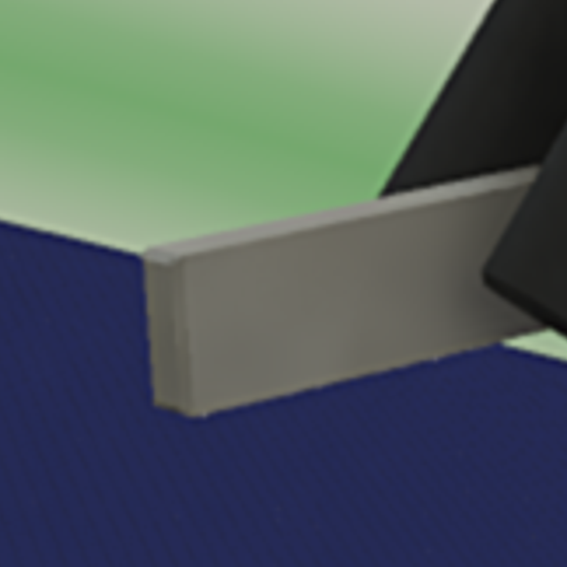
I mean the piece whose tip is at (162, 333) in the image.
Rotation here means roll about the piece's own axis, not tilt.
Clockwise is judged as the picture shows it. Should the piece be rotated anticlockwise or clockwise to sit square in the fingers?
clockwise
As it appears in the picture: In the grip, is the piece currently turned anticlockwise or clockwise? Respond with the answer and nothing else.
anticlockwise
